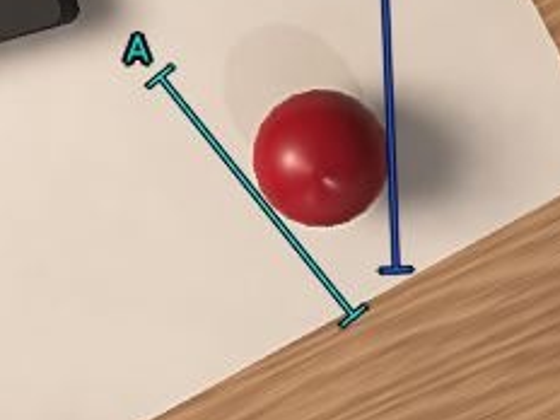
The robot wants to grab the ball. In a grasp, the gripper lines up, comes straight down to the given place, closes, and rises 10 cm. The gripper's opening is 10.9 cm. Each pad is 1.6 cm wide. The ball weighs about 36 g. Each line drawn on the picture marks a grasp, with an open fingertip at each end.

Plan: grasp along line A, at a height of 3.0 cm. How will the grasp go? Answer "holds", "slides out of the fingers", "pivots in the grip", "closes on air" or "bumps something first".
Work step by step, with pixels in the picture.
Open fingertips: [160, 76] and [353, 315]
Way in: clear.
The fingers overlap it by 1.1 cm from their tips.
They meet a corner or a slope.
That's too steep for friction to hold.
Answer: slides out of the fingers
